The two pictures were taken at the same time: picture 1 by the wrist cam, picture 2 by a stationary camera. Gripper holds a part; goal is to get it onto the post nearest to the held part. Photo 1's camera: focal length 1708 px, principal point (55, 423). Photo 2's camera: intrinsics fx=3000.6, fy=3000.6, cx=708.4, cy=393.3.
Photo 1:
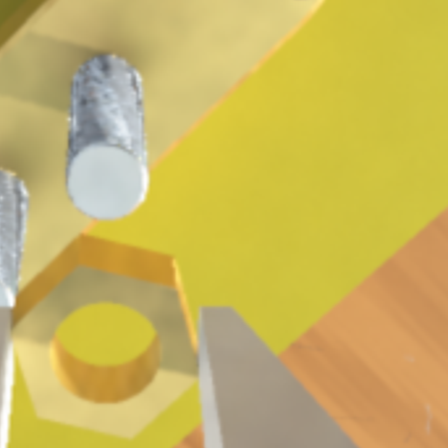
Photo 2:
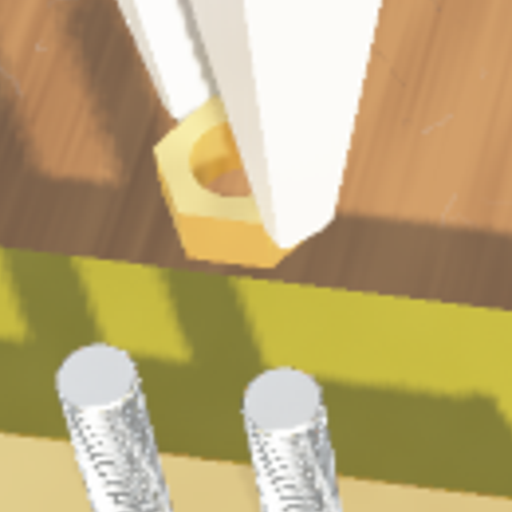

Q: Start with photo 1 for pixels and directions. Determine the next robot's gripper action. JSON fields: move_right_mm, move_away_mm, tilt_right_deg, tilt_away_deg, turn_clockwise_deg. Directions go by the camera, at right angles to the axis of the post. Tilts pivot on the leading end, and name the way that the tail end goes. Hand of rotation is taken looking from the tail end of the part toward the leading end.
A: {"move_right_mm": 0.0, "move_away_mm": -0.1, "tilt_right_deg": 0, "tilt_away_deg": 0, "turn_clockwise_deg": 0}
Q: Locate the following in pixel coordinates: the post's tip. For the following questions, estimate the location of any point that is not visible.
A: (106, 182)
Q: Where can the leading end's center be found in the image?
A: (105, 317)
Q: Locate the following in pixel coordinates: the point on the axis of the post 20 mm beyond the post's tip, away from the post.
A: (106, 244)
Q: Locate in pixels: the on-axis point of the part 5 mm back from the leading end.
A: (105, 338)
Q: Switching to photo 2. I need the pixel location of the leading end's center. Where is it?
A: (246, 205)
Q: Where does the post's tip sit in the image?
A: (282, 400)
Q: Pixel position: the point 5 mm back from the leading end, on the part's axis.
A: (241, 178)
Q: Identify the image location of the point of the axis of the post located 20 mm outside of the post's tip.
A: (265, 306)
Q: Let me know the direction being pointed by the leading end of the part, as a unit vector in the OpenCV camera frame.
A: [-0.03, 0.54, 0.84]
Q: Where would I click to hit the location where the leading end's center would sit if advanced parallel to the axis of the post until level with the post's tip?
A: (281, 400)
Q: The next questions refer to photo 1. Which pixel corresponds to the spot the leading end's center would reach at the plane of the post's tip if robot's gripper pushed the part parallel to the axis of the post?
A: (106, 183)
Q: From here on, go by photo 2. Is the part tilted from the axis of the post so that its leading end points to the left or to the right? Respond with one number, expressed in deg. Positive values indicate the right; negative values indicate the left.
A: 0
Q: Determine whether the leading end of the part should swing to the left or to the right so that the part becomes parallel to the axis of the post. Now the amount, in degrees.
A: 0 degrees
